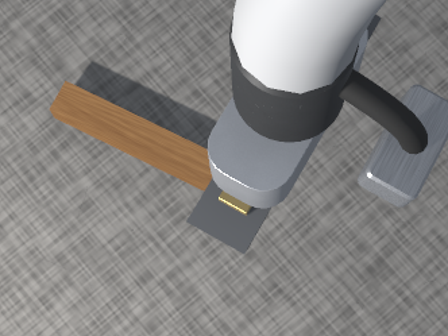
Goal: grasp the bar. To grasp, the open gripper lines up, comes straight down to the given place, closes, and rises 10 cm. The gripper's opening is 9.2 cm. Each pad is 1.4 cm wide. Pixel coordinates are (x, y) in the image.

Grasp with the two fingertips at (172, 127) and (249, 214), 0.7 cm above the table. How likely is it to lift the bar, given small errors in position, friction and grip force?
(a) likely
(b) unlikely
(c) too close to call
c
